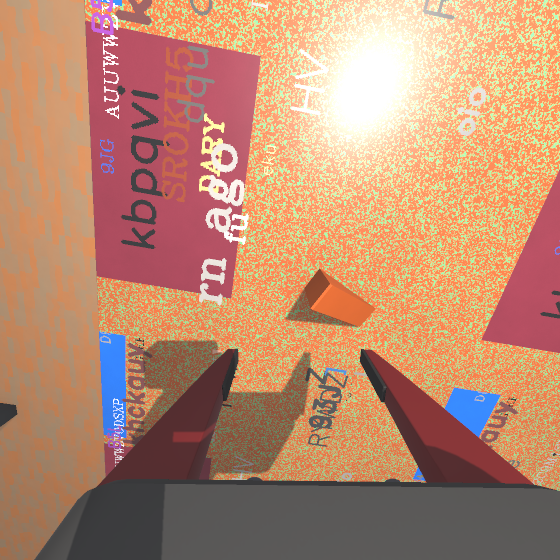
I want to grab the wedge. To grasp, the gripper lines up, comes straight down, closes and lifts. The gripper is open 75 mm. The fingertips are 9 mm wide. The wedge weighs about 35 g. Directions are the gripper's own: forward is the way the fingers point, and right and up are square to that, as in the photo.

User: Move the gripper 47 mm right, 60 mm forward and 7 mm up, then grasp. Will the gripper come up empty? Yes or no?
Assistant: Yes

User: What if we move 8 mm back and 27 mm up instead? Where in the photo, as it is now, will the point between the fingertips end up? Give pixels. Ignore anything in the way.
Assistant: [300, 319]

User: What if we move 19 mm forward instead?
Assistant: [297, 339]

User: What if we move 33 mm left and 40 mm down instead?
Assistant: [247, 407]

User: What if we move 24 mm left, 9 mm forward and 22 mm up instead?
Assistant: [260, 315]
